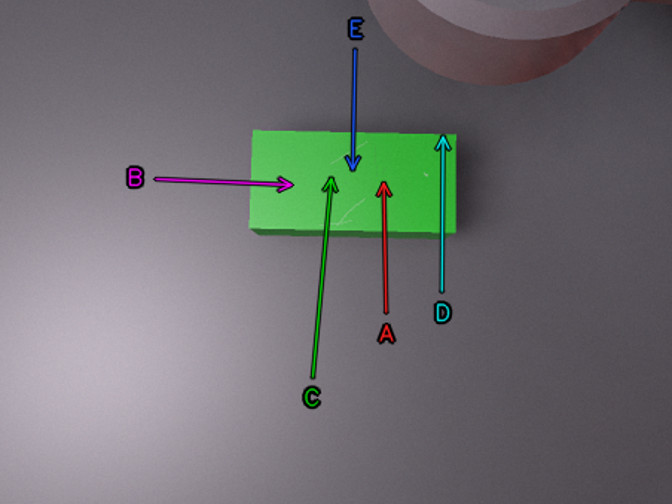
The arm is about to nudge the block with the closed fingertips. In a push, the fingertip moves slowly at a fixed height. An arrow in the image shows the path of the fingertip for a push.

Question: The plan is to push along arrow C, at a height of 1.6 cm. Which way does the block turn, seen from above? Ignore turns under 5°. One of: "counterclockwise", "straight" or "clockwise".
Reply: clockwise
